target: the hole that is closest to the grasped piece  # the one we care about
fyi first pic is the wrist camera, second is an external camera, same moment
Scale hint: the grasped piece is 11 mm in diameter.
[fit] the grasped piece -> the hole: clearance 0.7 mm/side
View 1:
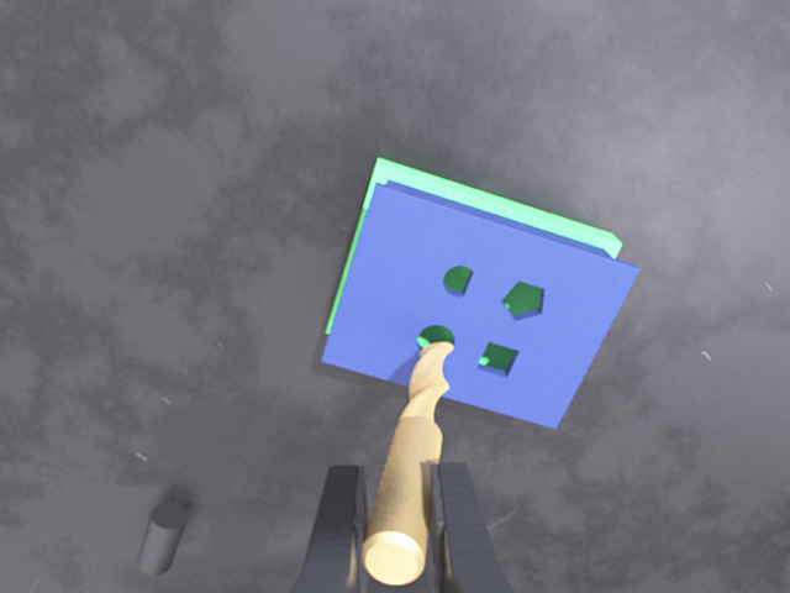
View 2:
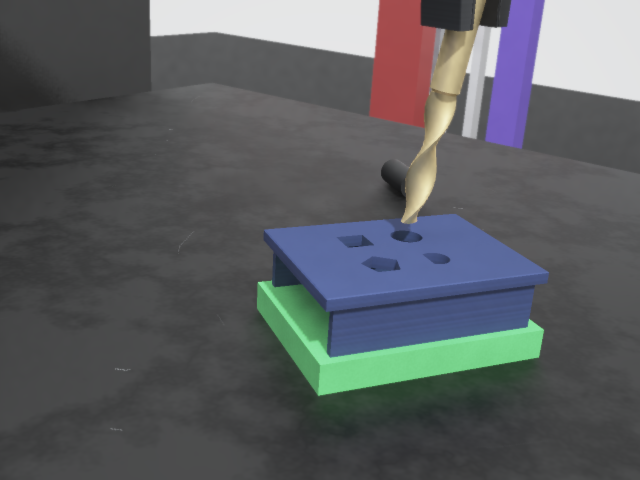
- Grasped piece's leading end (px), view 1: (436, 350)
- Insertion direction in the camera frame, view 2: [-0.06, 0.93, 0.35]
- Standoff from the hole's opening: 6.7 mm

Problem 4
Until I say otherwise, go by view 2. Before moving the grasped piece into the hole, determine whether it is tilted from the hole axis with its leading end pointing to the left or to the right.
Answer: Left

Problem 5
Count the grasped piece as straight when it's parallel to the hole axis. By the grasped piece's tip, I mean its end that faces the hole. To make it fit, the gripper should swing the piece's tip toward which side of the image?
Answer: Right
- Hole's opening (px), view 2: (406, 236)
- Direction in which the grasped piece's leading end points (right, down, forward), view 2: [-0.22, 0.92, 0.34]
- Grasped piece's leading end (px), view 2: (409, 220)

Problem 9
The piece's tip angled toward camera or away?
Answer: toward

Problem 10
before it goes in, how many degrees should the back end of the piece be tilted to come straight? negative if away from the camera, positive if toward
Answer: +2°
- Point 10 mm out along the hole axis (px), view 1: (437, 356)
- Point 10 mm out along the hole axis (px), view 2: (408, 211)
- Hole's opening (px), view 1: (436, 341)
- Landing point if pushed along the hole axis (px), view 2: (407, 236)
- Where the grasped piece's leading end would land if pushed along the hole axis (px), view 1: (436, 340)
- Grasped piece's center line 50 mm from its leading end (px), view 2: (444, 92)
